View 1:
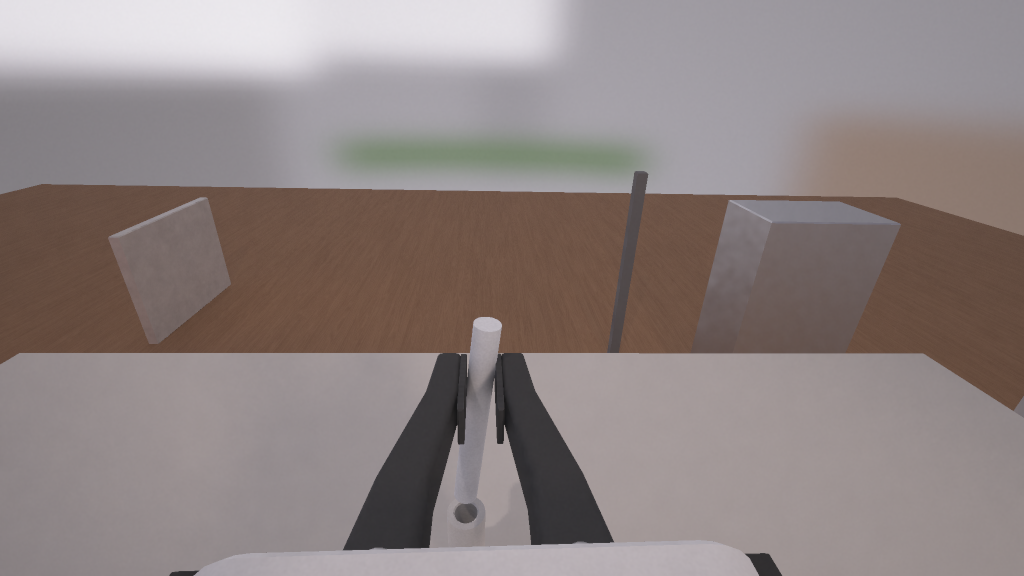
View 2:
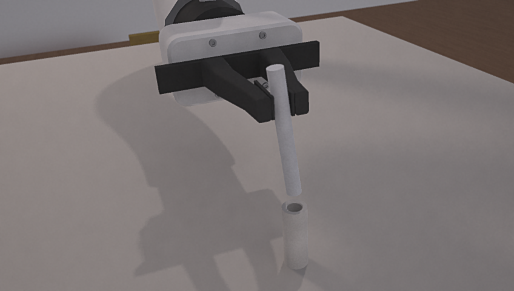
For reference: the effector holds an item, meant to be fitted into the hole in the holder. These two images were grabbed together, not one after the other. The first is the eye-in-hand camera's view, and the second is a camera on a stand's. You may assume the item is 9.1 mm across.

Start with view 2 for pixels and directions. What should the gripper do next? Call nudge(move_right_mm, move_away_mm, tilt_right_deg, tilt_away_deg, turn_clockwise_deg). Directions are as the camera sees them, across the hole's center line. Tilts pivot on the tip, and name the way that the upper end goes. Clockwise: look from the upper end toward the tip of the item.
nudge(0.0, -0.1, 6, 2, 0)
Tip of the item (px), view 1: (465, 493)
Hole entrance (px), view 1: (466, 511)
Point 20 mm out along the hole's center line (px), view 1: (465, 476)
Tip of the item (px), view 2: (294, 191)
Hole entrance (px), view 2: (294, 206)
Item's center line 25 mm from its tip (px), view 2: (288, 156)
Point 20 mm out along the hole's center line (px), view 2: (293, 178)
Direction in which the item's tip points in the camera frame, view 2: [0.16, 0.86, 0.48]
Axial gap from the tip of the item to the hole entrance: 10.7 mm
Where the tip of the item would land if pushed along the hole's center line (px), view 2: (294, 206)
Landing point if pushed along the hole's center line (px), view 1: (466, 512)
